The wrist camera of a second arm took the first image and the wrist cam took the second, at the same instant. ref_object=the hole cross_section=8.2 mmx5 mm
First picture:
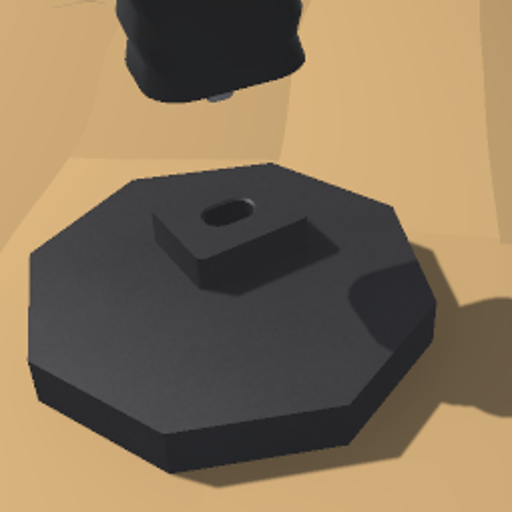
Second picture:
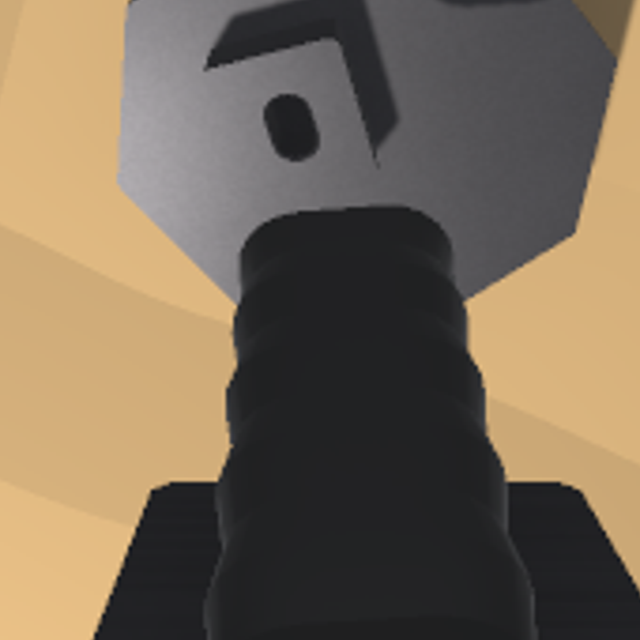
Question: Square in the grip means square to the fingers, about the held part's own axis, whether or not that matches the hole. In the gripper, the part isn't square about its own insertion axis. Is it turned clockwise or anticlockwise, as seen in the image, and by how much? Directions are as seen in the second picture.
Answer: anticlockwise, 5.4°

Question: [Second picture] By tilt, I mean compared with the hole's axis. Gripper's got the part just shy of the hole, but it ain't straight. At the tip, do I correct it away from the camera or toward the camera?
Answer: Away

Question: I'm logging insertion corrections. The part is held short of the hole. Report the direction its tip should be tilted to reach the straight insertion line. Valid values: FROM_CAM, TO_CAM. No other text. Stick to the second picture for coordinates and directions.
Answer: FROM_CAM

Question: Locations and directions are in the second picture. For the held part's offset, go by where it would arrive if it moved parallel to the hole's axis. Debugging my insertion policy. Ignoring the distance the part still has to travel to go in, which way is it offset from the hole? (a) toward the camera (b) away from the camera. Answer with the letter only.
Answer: b

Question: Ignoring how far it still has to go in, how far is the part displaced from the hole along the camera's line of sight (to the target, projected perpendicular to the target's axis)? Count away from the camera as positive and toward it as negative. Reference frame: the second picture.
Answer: +1.2 mm

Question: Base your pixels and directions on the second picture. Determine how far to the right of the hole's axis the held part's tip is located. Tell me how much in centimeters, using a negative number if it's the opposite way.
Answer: 0.57

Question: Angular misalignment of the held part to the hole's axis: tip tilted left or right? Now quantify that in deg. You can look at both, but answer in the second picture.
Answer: left, 1.3 degrees
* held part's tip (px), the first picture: (219, 97)
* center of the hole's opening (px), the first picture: (228, 211)
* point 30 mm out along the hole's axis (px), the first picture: (214, 29)
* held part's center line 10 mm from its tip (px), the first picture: (210, 28)
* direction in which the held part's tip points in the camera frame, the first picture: [0.06, 0.74, 0.67]
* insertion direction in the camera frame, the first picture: [0.02, 0.77, 0.64]
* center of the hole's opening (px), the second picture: (292, 128)
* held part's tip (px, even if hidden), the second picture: (347, 267)
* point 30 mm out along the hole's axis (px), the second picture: (280, 307)
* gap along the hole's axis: 2.31 cm
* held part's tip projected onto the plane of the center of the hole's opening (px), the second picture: (341, 138)
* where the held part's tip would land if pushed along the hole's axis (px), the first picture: (229, 234)
